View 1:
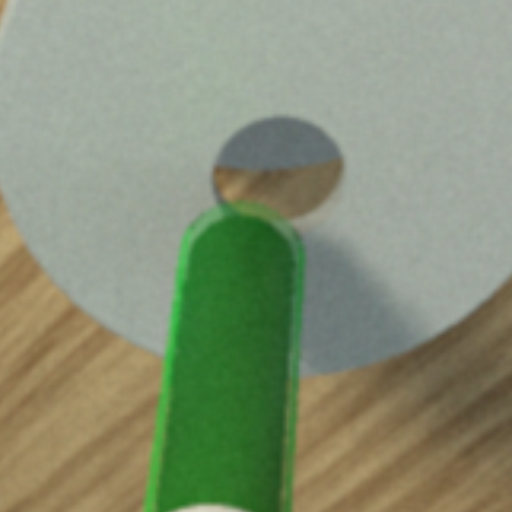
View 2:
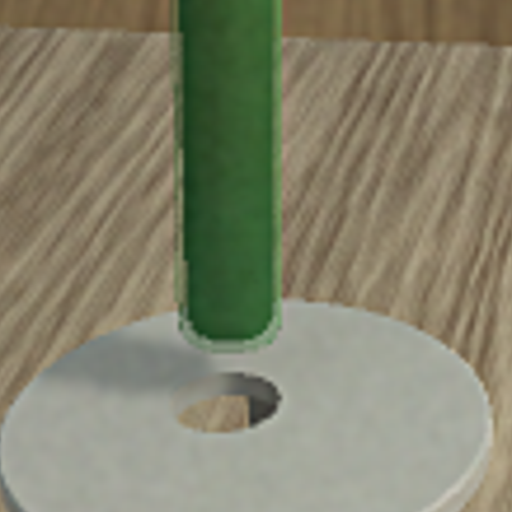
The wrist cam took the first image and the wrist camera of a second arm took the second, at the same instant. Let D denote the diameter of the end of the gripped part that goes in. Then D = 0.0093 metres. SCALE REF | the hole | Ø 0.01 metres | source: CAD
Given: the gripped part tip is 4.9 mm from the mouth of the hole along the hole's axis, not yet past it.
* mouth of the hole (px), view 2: (224, 402)
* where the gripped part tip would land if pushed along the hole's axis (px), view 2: (234, 377)
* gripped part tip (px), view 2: (229, 330)
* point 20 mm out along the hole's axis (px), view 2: (204, 206)
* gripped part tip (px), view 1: (242, 252)
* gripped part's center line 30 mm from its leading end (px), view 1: (219, 495)

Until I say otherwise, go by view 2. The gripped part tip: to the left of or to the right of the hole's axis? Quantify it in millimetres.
right, 1 mm

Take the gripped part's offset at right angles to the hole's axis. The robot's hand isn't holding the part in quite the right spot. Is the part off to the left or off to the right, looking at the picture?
It's off to the right.
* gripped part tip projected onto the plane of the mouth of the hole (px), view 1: (241, 217)
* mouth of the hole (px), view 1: (279, 179)
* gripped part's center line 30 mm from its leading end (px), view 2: (226, 23)

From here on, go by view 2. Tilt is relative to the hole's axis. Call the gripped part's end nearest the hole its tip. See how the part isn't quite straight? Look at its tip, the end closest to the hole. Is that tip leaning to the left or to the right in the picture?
Left
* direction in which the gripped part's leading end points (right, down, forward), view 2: [-0.01, 0.87, 0.49]

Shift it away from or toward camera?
Toward

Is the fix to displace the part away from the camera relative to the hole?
No

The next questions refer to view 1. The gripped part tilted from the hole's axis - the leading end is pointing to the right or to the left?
right

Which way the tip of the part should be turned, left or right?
It should be turned to the left.
